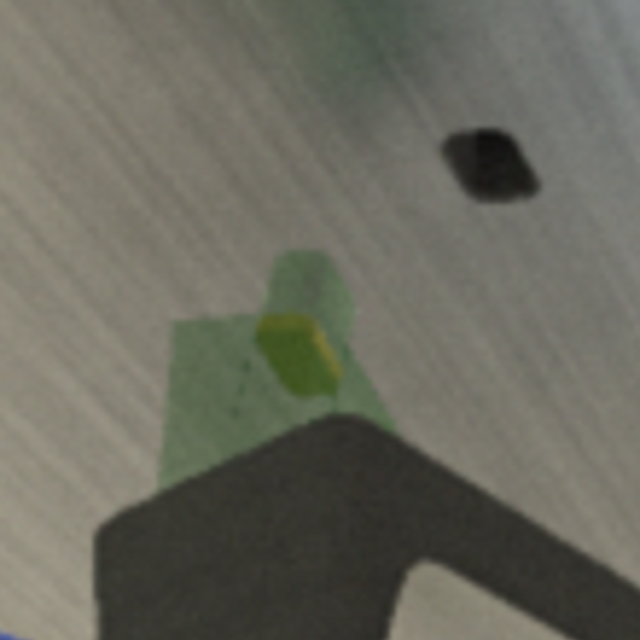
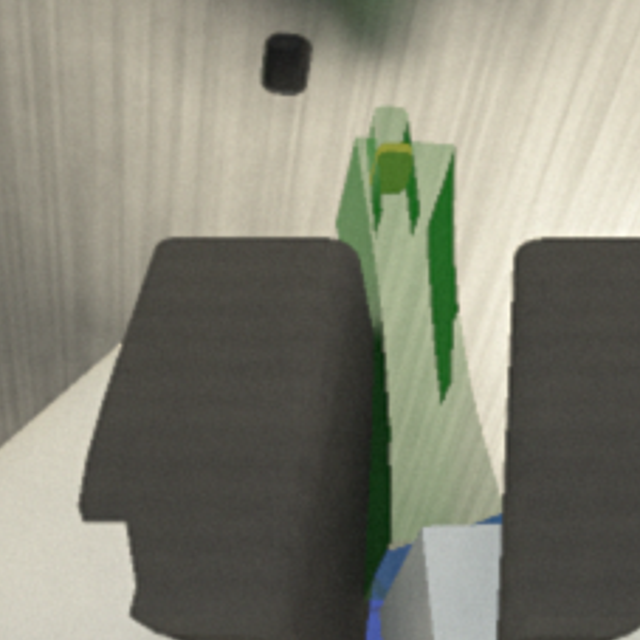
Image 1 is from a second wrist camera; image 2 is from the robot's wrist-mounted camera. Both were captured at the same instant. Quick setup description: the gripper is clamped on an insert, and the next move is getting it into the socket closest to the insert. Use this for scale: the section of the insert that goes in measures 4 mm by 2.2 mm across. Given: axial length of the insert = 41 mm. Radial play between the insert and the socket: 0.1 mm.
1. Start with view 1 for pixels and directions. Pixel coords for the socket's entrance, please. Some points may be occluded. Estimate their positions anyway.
(490, 167)
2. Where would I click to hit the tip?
(316, 283)
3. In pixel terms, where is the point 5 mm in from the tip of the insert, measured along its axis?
(289, 393)
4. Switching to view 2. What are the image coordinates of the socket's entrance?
(286, 64)
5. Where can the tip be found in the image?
(386, 127)
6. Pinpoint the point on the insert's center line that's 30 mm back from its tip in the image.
(438, 594)
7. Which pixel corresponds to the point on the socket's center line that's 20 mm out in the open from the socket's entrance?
(291, 305)
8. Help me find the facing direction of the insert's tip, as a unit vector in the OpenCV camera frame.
[-0.16, -0.85, 0.50]
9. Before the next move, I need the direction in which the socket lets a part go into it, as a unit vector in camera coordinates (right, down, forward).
[-0.16, -0.77, 0.62]
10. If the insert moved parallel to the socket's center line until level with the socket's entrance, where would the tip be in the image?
(382, 84)
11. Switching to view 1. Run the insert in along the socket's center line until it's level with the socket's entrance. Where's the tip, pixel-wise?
(327, 184)
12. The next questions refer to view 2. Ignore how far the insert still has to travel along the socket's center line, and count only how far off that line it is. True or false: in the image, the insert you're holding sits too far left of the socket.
False
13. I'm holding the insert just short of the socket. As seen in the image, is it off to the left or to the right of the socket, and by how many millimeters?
To the right, 6 mm
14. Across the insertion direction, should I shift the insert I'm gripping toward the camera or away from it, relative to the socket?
I should shift it toward the camera.
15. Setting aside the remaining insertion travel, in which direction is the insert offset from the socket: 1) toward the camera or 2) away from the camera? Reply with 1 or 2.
2
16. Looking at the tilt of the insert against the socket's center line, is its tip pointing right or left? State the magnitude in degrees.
left, 1°
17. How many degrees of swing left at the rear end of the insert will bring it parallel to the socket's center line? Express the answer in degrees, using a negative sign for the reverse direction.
1
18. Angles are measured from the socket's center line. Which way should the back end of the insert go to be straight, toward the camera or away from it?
Toward the camera, by 8°.
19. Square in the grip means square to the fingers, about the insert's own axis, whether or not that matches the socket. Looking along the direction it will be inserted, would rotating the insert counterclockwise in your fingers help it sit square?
Yes
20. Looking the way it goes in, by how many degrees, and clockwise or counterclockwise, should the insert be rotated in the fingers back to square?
It should be rotated 18° counterclockwise back to square.
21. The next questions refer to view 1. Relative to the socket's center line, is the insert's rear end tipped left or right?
left
